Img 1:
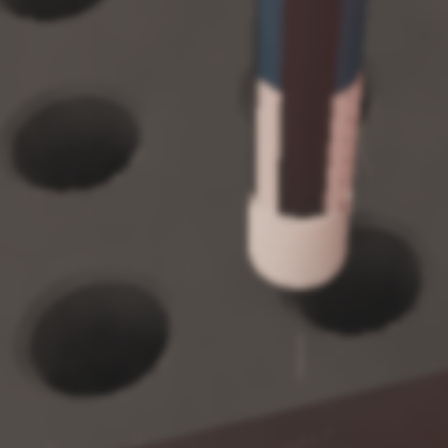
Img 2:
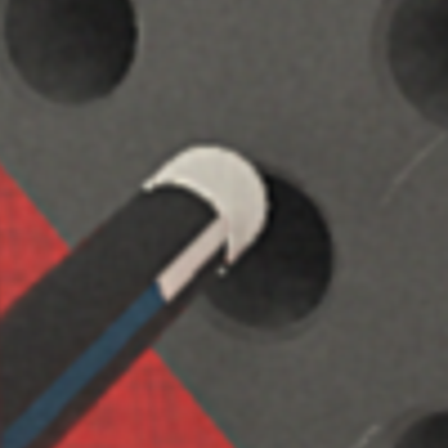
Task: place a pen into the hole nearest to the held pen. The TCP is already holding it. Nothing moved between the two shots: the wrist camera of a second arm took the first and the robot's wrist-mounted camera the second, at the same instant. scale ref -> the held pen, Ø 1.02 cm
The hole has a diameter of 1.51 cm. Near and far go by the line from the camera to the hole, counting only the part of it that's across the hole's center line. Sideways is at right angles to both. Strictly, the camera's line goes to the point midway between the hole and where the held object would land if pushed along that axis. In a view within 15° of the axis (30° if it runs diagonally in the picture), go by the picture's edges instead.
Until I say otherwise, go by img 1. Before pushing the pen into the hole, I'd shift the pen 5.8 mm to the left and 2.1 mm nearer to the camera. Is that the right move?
No. That move goes the wrong way. Swing the pen's rear end 10 deg to the left, pivoting on its leading end. Shift the pen 5.8 mm to the right and 2.1 mm nearer to the camera. Then push it straight in.
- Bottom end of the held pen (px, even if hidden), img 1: [297, 255]
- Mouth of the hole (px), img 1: [355, 273]
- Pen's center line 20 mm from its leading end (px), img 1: [304, 135]
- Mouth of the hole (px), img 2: [253, 252]
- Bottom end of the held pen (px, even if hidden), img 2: [215, 196]
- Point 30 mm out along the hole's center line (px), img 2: [106, 315]
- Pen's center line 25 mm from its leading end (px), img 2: [128, 280]
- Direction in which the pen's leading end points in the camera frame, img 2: [0.44, -0.19, 0.88]
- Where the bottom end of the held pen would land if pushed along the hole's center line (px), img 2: [228, 192]
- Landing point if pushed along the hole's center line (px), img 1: [301, 270]
